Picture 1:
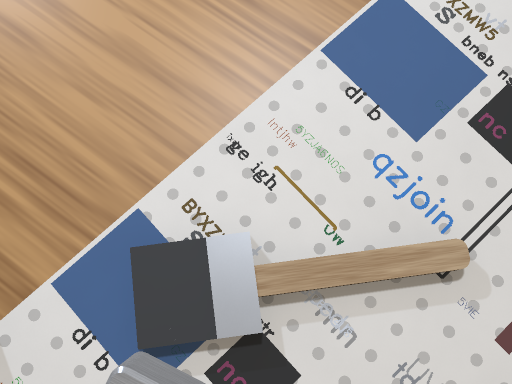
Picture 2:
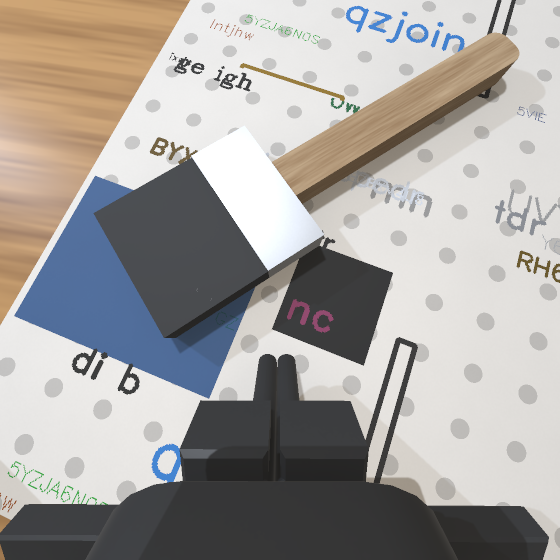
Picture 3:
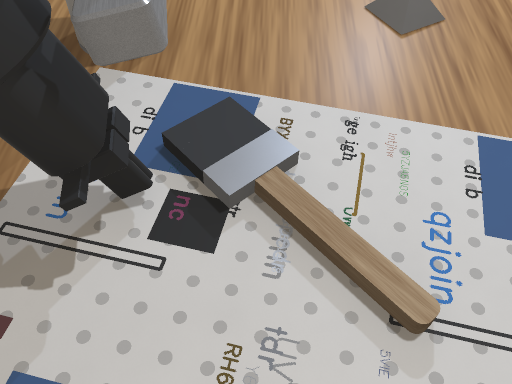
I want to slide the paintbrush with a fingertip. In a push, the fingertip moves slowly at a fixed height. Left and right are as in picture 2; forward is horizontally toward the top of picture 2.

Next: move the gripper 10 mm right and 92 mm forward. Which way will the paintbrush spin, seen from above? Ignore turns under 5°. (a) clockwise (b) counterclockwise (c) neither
c

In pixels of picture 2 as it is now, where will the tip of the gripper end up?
(301, 157)
